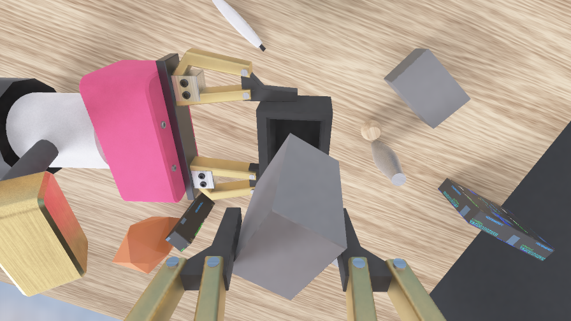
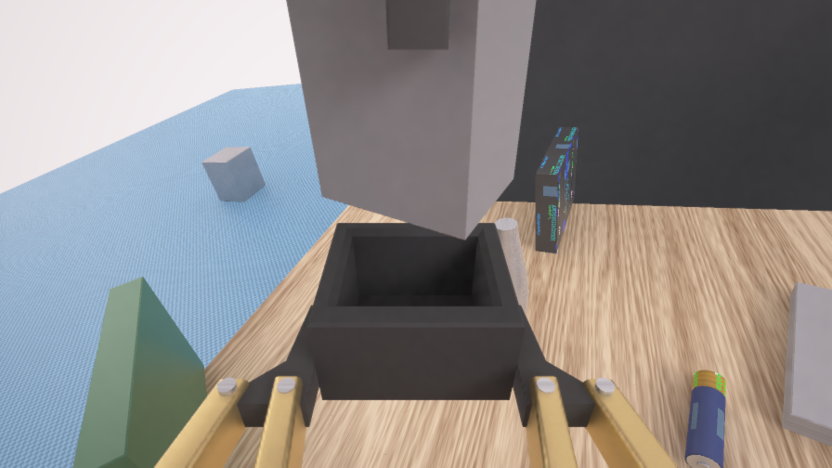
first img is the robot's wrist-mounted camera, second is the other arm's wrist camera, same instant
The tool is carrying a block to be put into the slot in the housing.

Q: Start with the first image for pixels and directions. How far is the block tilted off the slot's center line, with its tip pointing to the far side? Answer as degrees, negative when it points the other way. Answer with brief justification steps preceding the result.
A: Tip at (295,172)
50 mm back along its center line: (286,232)
If it were straight, that would be at (288,234)
The difference has a component of 1.8 px to the near side
At about 1.56 px/mm, that's 1.8 / 1.56 = 1.2 mm
Its tail end leans asin(1.2 / 50) = 1° that way, so its tip points to the far side
Answer: 1

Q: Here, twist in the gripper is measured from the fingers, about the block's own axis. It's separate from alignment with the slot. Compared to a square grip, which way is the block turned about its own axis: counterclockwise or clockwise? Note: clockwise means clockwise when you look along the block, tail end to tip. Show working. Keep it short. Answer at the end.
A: Across its tip, its midline runs from (273,159) to (317,184)
Square in the fingers, that would run from (269,170) to (322,174)
So it's rolled about 30° clockwise
Answer: Clockwise

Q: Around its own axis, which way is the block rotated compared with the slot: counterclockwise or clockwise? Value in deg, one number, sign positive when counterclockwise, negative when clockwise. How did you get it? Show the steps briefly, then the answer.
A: Across its tip, its midline runs from (273,159) to (317,184)
Matched to the slot, that would run from (269,170) to (322,174)
So it's rolled about 30° clockwise
Answer: -30

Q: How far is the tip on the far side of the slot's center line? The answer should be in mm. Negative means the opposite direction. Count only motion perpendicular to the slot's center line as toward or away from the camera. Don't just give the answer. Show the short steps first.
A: The first image: tip at (295,172), slot at (294,150)
The second image: tip at (420,189), slot at (414,262)
Let g be the gap along the axis, d the offset away from the first image's camera, and s the offset to the right in the first image
s ≈ 2.3 mm
In the first image it looks 13.0 mm out along the axis: 0.5 g + 0.87 d - 0.01 s = 13.0
In the second image it looks 20.1 mm out along the axis: 0.78 g - 0.05 d + 0.62 s = 20.1
Solving: g = 24.0 mm, d = 1.2 mm
Answer: 1.2
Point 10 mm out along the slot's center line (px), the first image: (293,158)
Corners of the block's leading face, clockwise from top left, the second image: (325,197), (389,153), (510,180), (463,239)
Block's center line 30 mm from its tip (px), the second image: (417,75)
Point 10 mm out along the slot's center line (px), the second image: (414,235)
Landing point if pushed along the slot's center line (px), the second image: (419,258)
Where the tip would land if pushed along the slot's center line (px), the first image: (298,152)

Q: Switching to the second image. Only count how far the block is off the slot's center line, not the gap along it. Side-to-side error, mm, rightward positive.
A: 1.4 mm

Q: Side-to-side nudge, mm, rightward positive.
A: -1.4 mm
